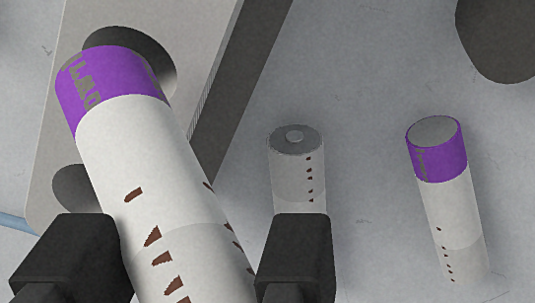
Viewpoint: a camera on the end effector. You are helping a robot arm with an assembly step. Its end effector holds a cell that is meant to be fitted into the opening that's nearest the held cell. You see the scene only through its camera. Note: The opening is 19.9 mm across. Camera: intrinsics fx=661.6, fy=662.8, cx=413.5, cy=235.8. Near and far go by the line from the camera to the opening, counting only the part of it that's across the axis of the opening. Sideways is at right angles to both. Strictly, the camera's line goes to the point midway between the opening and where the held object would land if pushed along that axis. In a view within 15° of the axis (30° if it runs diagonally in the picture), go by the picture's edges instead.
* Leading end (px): (105,82)
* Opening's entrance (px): (130,69)
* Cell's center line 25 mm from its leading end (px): (145,172)
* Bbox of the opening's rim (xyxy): [81, 26, 177, 108]
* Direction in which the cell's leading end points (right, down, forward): [-0.50, -0.75, 0.43]
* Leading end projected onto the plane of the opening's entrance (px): (124,52)
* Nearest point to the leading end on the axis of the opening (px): (111,99)

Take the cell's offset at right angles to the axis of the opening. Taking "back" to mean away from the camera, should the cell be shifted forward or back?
back

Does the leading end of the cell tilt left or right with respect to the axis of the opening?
Left

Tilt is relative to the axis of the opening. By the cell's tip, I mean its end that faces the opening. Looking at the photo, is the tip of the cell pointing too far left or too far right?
It's pointing too far left.
